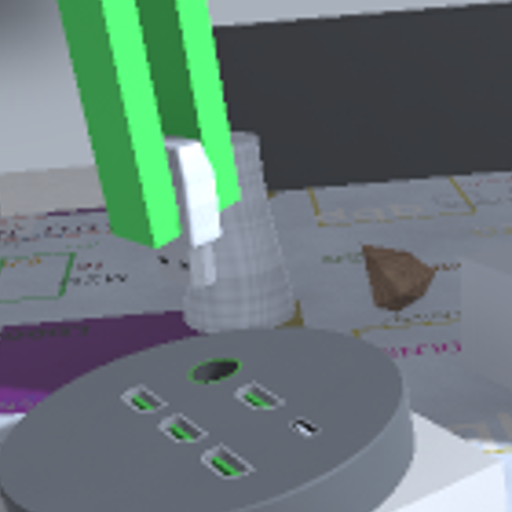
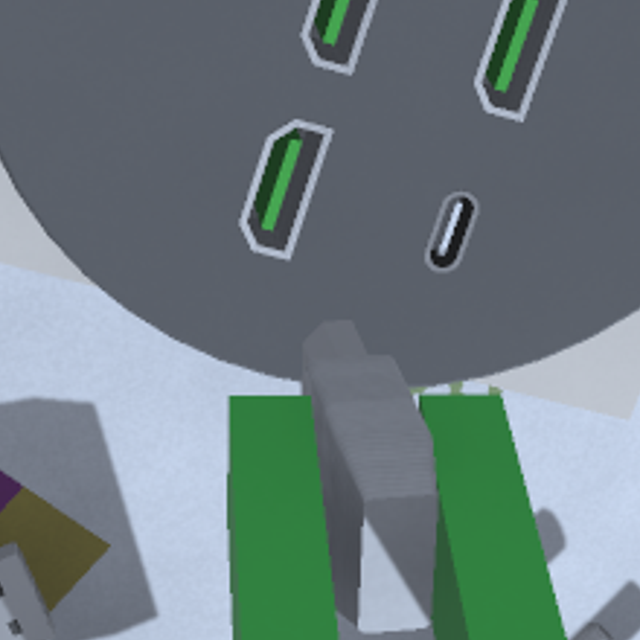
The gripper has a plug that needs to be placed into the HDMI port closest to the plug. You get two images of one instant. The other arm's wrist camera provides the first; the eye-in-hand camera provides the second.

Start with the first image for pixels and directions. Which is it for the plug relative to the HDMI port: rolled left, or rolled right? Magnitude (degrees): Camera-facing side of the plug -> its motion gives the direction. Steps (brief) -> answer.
Across its tip, its midline runs from [176, 283] to [193, 276]
Matched to the HDMI port, that would run from [174, 282] to [194, 277]
So it's rolled about 17° right
=> Right, 17°
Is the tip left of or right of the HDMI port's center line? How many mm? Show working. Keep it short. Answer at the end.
Tip at [184, 279], HDMI port at [224, 462]
Gap along the axis ≈ 44.1 mm
Pushed straight in, it lands at [230, 468]
Its miss has a component of 4.8 px right
Scale that way ≈ 4.58 px/mm
Offset = 4.8 / 4.58 = 1.0 mm
=> Right, 1.0 mm
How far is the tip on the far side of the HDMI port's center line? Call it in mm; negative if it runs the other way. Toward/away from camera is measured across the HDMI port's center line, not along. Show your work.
The first image: tip at [184, 279], HDMI port at [224, 462]
The second image: tip at [324, 386], HDMI port at [282, 187]
Let g be the gap along the axis, d the offset away from the first image's camera, and s the offset to the right in the first image
s ≈ 1.0 mm
In the first image it looks 37.7 mm out along the axis: 0.89 g + 0.46 d = 37.7
In the second image it looks -2.0 mm across the axis (right is positive): 0.82 d + 0.57 s = -2.0
Solving: g = 44.0 mm, d = -3.1 mm
=> -3.1
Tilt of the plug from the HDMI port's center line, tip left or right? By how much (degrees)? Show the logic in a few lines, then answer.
Tip at [184, 279]
20 mm back along its center line: [172, 182]
If it were straight, that would be at [161, 184]
The difference has a component of 10.9 px right
At about 5.14 px/mm, that's 10.9 / 5.14 = 2.1 mm
Its back end leans asin(2.1 / 20) = 6° that way, so its tip points left
=> Left, 6°
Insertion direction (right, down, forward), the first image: [0.19, 0.85, 0.49]
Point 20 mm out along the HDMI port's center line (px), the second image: [304, 255]
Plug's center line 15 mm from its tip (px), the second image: [360, 475]
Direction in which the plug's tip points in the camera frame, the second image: [-0.15, -0.36, 0.92]
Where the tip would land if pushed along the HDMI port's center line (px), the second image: [272, 214]
